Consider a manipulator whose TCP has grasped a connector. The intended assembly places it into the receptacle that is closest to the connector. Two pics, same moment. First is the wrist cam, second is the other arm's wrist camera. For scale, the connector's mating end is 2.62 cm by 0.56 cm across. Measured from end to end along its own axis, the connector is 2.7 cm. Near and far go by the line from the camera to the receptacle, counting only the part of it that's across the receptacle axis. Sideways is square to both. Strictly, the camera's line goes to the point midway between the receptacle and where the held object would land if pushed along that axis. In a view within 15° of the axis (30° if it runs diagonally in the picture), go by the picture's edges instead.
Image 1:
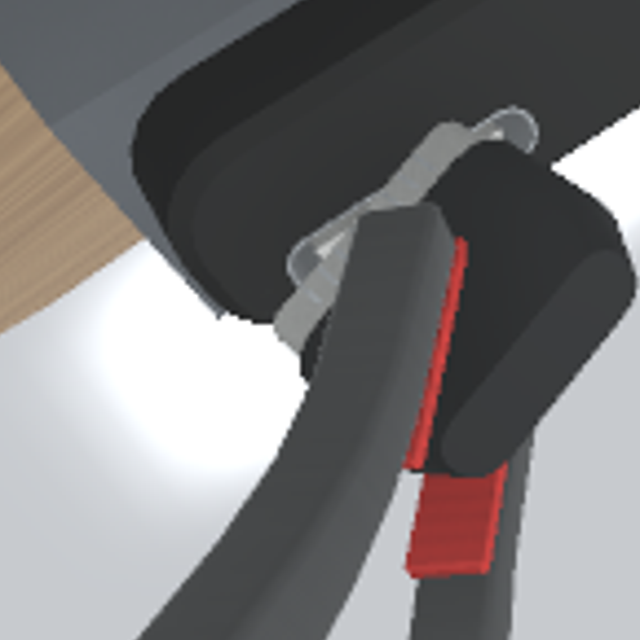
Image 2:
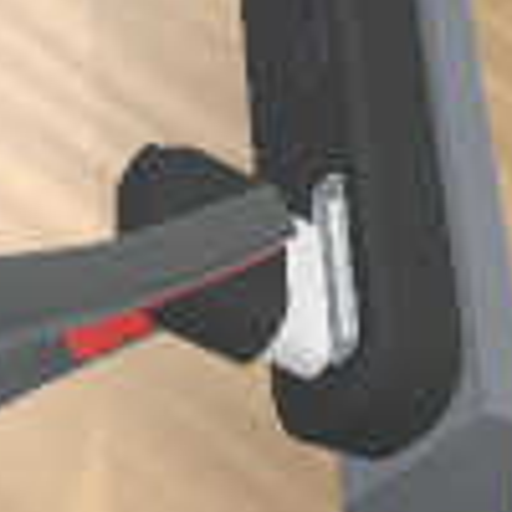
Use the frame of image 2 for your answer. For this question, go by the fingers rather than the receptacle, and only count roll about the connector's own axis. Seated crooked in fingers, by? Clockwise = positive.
-16°
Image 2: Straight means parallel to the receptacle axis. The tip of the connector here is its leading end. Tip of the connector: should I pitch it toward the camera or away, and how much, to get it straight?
Away, 8°
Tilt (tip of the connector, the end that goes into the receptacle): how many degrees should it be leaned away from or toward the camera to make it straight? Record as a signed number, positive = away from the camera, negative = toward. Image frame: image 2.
8°
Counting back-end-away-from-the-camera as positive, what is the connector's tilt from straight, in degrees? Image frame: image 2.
8 degrees
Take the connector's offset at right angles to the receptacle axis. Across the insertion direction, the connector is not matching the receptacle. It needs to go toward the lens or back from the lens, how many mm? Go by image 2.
Back from the lens, 2.0 mm.
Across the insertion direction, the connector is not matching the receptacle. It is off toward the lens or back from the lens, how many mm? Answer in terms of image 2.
Toward the lens, 2.0 mm.
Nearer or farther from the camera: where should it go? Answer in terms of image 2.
farther
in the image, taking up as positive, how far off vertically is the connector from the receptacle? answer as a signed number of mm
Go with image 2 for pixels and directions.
-5.0 mm
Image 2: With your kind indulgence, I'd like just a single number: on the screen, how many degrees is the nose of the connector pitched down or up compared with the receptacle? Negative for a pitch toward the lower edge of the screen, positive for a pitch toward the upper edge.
-7°
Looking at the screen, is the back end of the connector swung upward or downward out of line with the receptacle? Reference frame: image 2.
upward
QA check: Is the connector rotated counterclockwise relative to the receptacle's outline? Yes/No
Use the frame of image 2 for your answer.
Yes
